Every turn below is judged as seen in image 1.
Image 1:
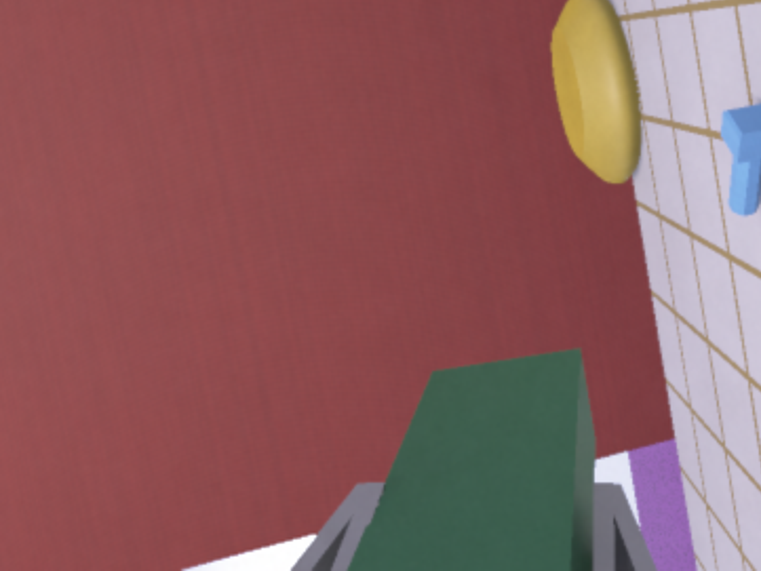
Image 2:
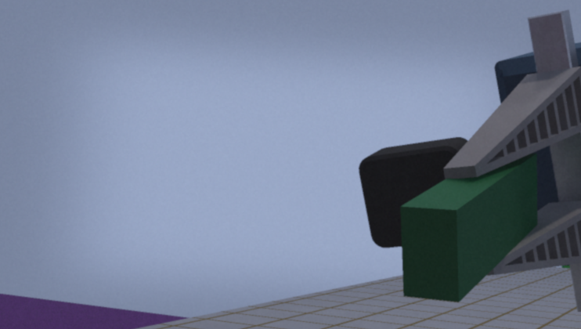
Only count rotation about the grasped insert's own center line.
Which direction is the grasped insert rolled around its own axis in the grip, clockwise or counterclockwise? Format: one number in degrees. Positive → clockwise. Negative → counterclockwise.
-9.1
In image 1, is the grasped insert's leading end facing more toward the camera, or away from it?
Away
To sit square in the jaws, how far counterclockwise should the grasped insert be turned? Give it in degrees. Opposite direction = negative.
-9.1
